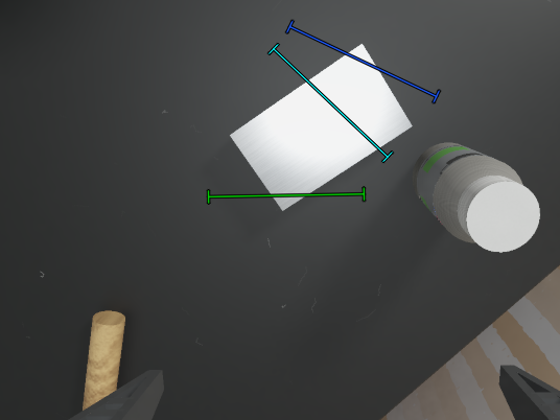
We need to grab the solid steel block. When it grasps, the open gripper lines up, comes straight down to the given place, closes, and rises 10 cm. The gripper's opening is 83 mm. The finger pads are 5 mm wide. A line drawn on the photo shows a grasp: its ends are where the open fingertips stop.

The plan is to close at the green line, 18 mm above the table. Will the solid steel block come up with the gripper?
No
